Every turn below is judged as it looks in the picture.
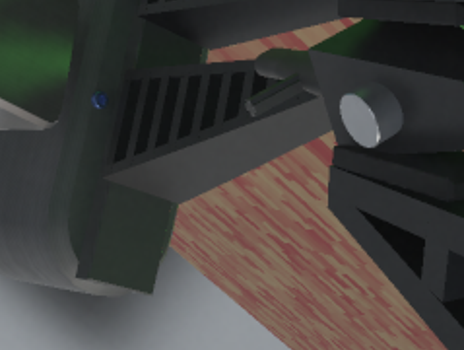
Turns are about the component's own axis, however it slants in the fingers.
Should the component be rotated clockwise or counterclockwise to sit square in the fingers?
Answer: Clockwise
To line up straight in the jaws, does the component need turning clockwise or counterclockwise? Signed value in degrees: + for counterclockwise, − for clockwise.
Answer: -23
